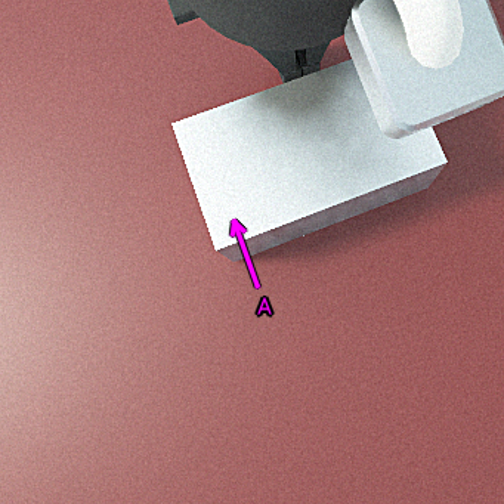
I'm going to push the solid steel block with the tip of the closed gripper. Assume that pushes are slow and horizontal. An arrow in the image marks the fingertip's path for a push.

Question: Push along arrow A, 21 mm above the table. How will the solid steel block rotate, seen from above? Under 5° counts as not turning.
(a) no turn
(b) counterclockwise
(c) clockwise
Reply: c
